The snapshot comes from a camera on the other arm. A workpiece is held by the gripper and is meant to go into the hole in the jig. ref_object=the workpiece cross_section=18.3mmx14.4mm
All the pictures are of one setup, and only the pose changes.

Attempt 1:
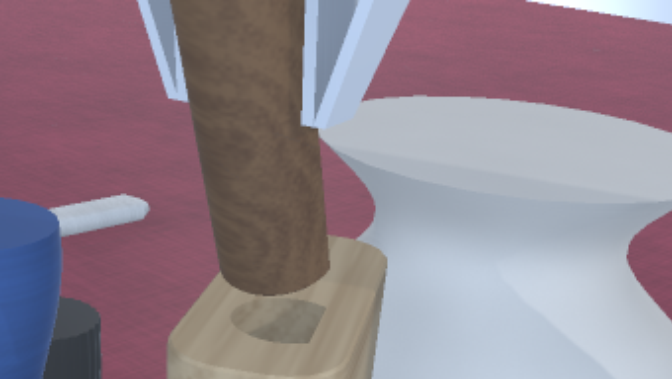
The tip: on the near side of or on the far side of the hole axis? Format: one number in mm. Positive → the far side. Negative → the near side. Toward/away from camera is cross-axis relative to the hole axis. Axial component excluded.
-1
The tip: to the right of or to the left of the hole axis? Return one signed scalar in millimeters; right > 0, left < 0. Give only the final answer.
-2
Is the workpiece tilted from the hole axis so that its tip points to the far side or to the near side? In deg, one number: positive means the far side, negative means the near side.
16
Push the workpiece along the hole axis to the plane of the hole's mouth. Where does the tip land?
(272, 321)

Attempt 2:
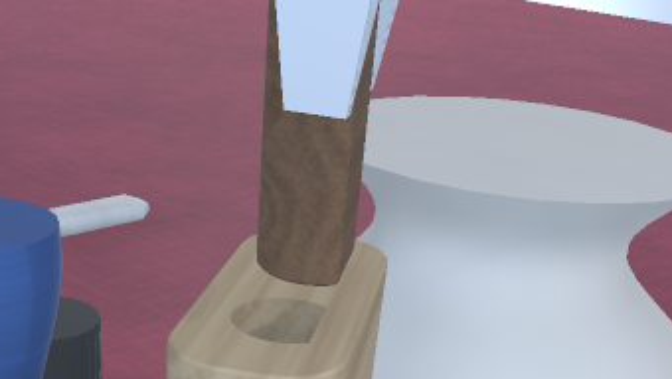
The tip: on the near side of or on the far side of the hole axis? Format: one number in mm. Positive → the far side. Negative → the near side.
0
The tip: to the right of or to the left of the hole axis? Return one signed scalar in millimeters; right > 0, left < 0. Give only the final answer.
4
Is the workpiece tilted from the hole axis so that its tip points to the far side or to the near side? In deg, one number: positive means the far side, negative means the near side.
2
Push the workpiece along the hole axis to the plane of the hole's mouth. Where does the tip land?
(308, 322)

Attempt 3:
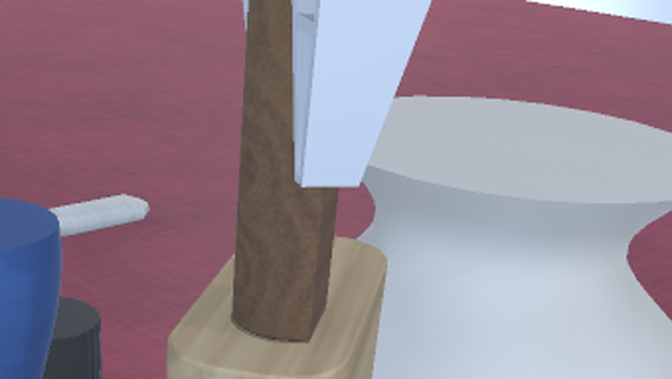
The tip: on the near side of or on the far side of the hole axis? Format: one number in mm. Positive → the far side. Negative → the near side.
0
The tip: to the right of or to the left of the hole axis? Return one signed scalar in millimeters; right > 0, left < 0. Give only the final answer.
0
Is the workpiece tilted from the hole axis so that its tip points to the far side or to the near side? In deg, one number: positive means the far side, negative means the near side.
0
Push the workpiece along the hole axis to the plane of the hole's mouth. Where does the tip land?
(287, 319)

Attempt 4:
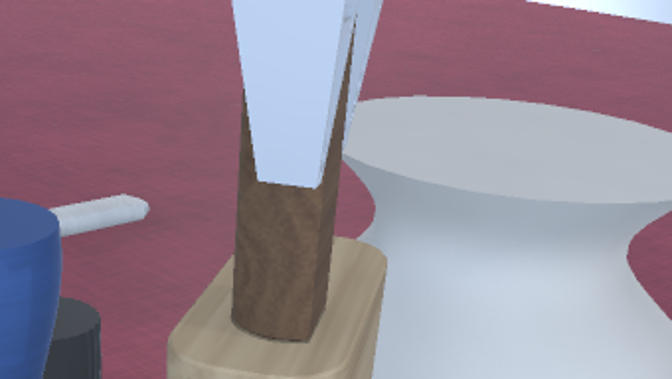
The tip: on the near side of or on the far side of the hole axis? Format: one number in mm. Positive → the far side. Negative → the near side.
0
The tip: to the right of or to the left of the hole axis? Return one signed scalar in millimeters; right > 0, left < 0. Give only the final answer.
0
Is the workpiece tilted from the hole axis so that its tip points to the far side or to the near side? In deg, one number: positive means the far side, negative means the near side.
0
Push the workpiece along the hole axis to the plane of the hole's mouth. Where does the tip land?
(286, 319)

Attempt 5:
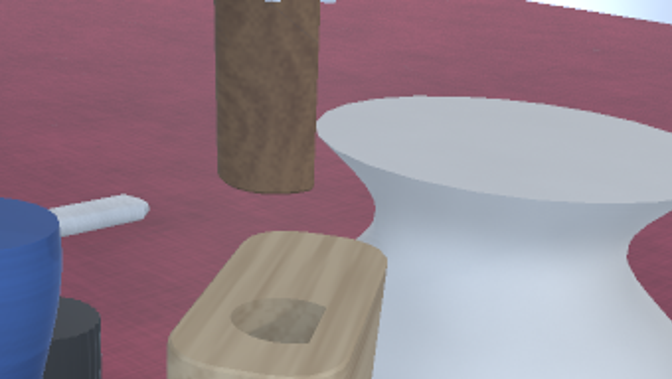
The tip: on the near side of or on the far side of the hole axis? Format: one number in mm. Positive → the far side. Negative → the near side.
5
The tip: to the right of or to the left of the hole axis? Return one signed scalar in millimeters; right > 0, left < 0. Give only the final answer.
-4
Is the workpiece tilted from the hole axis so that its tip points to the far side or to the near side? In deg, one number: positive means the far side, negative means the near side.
4
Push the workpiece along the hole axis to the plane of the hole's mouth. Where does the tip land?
(266, 305)

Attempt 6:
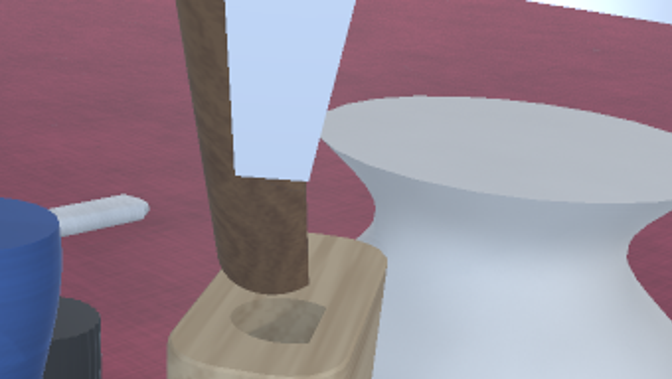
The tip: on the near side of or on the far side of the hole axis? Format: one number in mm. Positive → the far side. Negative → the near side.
0
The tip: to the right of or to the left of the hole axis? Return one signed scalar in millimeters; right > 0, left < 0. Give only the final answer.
-3
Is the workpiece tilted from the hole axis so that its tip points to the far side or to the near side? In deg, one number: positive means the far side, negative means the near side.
32
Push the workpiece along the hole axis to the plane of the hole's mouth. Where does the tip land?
(270, 319)
